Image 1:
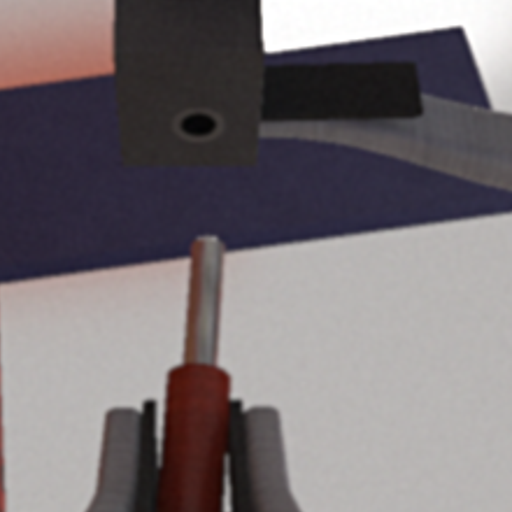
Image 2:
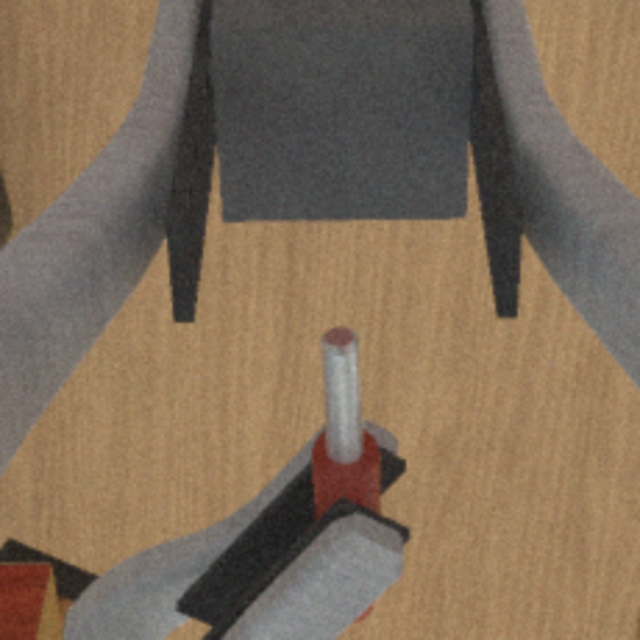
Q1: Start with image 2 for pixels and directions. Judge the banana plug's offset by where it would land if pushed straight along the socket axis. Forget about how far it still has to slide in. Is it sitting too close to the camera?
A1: Yes

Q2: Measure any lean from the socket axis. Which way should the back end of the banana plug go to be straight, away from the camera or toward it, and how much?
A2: Toward the camera, 4 degrees.

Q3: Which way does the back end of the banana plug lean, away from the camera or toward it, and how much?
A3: Away from the camera, 4 degrees.

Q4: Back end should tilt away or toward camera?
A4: toward

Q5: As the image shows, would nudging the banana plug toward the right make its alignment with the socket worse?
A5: No

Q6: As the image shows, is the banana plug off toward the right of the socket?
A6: No

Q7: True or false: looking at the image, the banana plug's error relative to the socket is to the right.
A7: False
